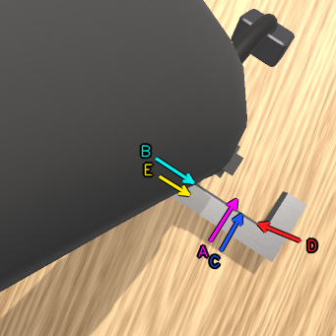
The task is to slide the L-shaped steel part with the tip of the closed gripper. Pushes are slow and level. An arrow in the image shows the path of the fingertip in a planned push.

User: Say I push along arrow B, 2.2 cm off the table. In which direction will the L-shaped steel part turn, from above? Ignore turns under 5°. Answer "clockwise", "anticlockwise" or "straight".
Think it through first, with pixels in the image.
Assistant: The push goes from (156, 158) to (192, 182).
In the image, it goes mostly right.
The center of mass is at (240, 215).
The push's line passes through the center of mass.
Pushing right, through the center of mass, slides it with almost no turn.
Answer: straight
